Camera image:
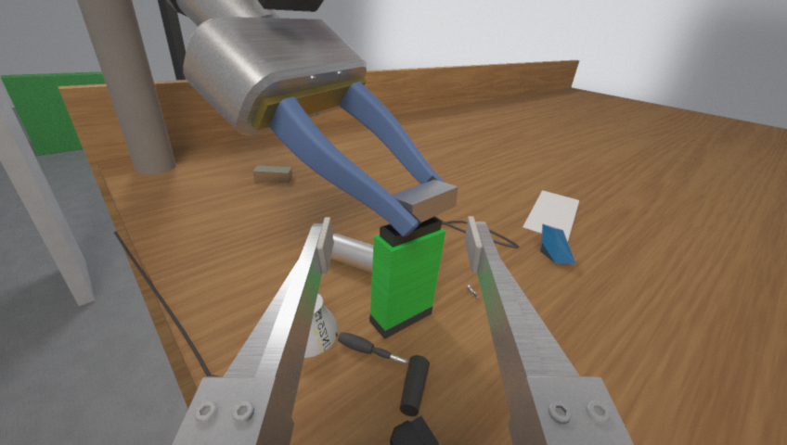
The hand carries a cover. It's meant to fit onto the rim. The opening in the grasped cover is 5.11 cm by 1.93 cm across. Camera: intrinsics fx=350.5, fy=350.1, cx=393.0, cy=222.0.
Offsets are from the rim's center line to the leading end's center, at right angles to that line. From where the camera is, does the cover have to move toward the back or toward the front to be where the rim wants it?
front
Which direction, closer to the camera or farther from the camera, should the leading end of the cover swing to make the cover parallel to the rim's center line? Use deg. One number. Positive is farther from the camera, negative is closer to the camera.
5
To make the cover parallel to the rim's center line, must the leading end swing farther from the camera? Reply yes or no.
yes
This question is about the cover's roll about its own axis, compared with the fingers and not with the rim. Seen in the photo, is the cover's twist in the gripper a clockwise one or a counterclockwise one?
It's a clockwise twist.
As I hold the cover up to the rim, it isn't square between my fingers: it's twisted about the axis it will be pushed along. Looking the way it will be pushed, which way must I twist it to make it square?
Counterclockwise
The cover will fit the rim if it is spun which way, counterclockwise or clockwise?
clockwise
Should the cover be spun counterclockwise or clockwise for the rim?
Clockwise
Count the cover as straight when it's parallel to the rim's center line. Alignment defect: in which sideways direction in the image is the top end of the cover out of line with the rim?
Left
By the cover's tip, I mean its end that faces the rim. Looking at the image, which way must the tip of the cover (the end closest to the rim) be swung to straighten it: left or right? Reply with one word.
left
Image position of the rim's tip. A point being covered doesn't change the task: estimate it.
[411, 223]
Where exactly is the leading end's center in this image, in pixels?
[423, 211]
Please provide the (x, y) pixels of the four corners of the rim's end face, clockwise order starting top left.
[379, 226], [427, 211], [442, 220], [393, 237]
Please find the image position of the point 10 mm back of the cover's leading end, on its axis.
[424, 200]
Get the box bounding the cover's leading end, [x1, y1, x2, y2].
[388, 198, 456, 227]
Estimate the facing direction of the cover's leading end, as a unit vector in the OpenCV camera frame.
[-0.02, 0.90, 0.44]
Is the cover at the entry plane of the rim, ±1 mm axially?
no
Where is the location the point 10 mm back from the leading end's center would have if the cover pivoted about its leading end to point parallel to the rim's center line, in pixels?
[424, 200]
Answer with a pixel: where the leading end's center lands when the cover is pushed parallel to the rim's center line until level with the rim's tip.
[422, 220]
